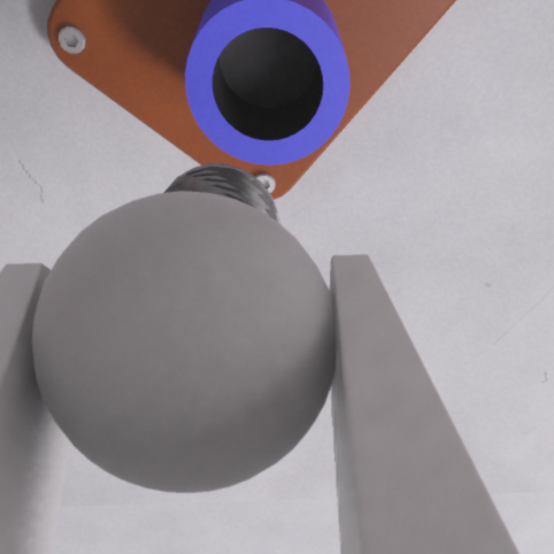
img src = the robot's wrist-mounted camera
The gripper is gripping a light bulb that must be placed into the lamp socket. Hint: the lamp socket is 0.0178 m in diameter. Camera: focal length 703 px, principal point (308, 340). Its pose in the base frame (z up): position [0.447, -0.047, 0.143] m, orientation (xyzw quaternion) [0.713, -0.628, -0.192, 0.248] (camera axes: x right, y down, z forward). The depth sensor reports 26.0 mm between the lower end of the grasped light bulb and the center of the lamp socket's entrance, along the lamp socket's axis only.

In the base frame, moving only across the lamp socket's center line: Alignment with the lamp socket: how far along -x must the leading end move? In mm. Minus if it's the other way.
-11.3
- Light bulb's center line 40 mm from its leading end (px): (183, 369)
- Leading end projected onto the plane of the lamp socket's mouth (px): (229, 150)
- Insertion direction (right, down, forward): [-0.04, -0.59, 0.80]
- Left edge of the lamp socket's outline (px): (212, 79)
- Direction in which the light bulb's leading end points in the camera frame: [-0.03, -0.48, 0.88]
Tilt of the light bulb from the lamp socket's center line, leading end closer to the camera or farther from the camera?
Farther
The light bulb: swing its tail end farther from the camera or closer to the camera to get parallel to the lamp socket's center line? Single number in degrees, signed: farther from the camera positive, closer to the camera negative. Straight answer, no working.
+8
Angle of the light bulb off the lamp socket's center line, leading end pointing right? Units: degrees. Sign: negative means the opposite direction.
+1
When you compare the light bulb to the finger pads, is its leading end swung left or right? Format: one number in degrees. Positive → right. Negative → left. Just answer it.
0
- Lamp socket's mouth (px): (268, 86)
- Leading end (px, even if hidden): (219, 221)
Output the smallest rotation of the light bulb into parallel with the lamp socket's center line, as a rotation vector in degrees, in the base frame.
[1, -8, 0]
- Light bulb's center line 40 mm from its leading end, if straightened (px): (192, 419)
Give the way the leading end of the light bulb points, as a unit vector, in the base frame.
[-0.14, -0.03, -0.99]
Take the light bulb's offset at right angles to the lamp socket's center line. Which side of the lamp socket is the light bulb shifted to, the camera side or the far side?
The far side, 11.3 mm.
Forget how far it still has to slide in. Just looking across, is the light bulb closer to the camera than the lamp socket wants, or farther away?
farther away
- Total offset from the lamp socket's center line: 12.5 mm
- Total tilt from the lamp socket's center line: 8°
